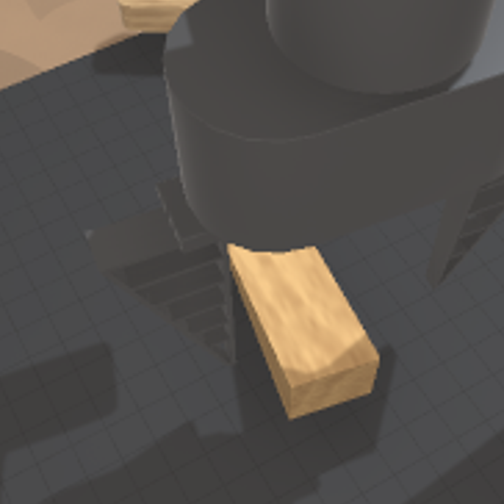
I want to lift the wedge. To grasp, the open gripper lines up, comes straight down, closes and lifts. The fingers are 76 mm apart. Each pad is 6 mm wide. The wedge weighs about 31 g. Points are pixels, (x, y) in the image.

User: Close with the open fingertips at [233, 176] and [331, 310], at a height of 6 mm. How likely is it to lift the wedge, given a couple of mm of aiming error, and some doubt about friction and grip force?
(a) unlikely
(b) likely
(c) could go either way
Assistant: a
